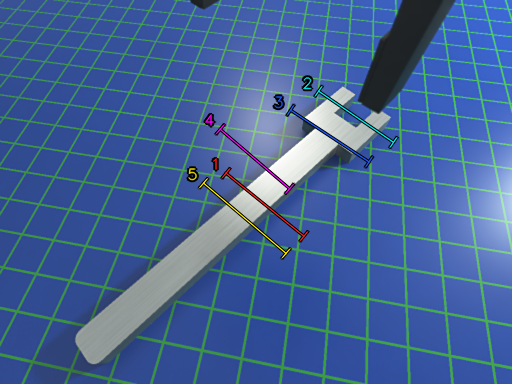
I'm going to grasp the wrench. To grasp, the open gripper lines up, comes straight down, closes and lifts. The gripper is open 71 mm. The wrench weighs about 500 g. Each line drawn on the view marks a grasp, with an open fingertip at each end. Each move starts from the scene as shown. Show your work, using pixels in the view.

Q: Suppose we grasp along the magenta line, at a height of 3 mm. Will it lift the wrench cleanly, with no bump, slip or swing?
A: Open fingertips: (220, 129) and (289, 188)
Way in: a finger hits the wrench at (284, 190).
Answer: No.

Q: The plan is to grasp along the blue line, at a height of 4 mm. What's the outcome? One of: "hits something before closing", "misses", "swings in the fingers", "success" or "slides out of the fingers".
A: Open fingertips: (290, 110) and (369, 161)
Way in: clear.
The fingers overlap it by 8 mm from their tips.
Width at the pads: 43 mm
Once gripped, the pads press on it head-on.
Weight: about 500 g
Center of mass: (264, 195), 68 mm horizontally from the middle of where it's gripped
That's more twist than the pads can resist.
Answer: swings in the fingers

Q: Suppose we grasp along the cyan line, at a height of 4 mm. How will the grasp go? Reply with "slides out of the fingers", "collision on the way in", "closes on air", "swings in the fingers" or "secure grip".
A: Open fingertips: (318, 91) and (393, 142)
Way in: clear.
The fingers overlap it by 7 mm from their tips.
Width at the pads: 43 mm
Once gripped, the pads press on it head-on.
Weight: about 500 g
Center of mass: (264, 195), 98 mm horizontally from the middle of where it's gripped
That's more twist than the pads can resist.
Answer: swings in the fingers
